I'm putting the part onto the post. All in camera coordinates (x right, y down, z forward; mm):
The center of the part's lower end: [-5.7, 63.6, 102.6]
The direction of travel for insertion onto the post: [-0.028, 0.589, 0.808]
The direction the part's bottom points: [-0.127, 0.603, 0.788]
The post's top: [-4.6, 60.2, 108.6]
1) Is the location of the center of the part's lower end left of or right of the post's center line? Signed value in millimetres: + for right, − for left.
-1.2
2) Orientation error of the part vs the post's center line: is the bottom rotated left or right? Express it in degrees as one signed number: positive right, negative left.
-6
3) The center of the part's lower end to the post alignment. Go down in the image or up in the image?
Up
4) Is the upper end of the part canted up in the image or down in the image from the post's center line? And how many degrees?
Up, 1 degree
